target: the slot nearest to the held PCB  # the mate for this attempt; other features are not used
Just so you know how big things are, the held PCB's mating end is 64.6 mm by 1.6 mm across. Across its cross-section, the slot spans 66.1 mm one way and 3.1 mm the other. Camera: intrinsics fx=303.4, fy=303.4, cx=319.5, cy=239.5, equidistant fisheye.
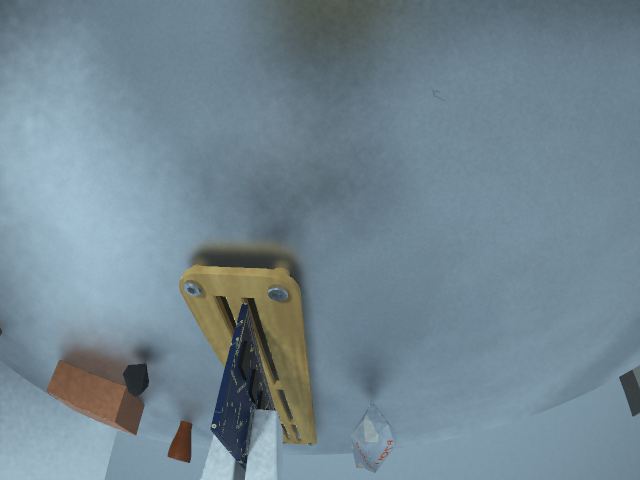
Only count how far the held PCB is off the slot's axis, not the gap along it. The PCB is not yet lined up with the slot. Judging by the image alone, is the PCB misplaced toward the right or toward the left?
Toward the left

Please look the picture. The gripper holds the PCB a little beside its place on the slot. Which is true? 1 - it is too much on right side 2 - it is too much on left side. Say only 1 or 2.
2

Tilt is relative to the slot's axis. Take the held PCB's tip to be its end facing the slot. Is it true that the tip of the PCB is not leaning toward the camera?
Yes
